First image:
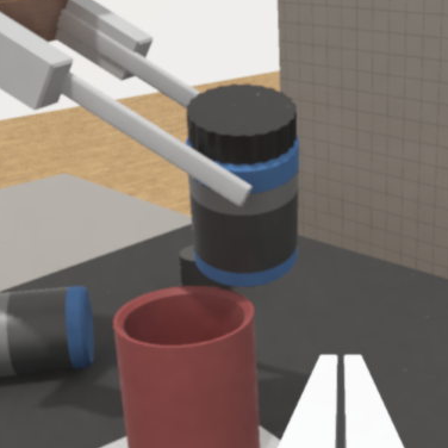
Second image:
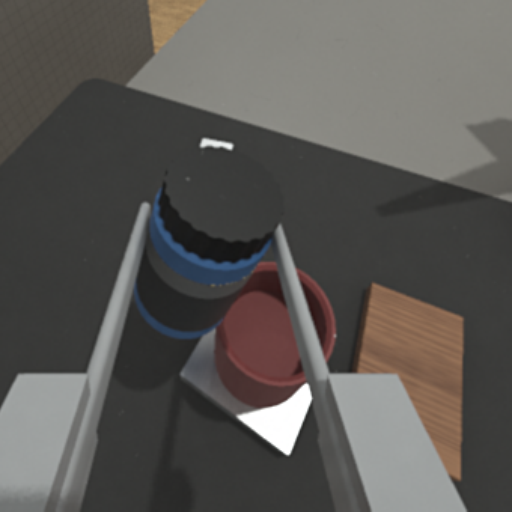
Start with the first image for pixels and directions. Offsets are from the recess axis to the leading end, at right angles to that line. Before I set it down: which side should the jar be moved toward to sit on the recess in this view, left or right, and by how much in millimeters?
Left, 25.8 millimeters
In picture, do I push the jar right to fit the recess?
No
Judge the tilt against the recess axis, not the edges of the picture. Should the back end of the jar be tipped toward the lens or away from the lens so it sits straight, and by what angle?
Away from the lens, 16°
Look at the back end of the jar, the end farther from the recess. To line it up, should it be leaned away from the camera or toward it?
Away
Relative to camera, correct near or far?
Near
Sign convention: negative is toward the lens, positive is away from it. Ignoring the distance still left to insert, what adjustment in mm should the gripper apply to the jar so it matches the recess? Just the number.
-33.5
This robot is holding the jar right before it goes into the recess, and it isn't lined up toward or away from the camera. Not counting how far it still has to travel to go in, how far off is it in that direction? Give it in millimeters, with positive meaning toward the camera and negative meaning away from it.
-33.5 mm
